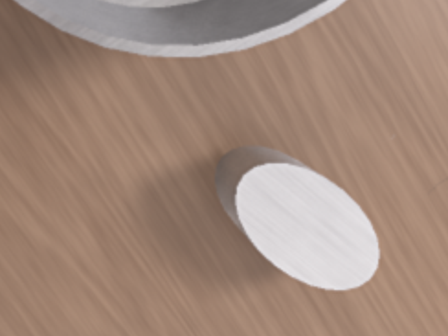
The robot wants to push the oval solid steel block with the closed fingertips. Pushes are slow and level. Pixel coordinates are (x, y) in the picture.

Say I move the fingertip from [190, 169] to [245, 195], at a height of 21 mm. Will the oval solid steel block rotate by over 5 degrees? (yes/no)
no
